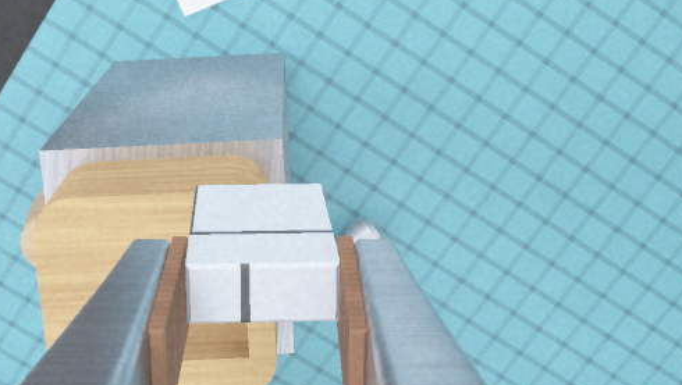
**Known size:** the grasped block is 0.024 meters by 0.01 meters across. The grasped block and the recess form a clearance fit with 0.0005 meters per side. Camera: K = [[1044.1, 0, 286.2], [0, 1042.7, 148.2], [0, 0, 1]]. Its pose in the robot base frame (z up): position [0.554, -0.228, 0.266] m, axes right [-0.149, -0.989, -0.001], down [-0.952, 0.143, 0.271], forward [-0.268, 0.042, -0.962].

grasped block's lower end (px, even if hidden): (258, 208)
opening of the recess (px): (187, 336)
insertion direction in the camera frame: [0.00, -0.27, 0.96]
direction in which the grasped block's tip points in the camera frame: [-0.04, -0.27, 0.96]
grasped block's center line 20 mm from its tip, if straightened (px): (255, 245)
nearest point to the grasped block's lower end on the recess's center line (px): (185, 344)
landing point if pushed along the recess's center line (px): (259, 201)
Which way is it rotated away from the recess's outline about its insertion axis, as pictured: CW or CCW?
CW
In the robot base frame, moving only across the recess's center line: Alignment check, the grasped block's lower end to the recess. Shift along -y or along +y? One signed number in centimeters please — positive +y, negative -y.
1.92
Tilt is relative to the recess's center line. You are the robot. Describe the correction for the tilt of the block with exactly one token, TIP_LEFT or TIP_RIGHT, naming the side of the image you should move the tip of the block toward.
TIP_RIGHT
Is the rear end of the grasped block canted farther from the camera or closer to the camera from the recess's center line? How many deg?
0.5° closer
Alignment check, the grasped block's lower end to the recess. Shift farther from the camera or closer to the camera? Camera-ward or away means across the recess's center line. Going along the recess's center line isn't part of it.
farther
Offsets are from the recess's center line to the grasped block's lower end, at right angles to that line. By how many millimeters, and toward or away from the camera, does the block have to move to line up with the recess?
31.1 mm away from the camera.
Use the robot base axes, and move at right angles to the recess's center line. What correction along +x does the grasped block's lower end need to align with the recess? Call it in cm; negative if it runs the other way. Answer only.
-2.65
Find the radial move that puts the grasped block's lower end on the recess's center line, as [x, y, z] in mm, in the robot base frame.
[-26.5, 19.2, 0.0]
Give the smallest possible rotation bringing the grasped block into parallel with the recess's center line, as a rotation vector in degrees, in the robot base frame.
[-3, 0, 0]
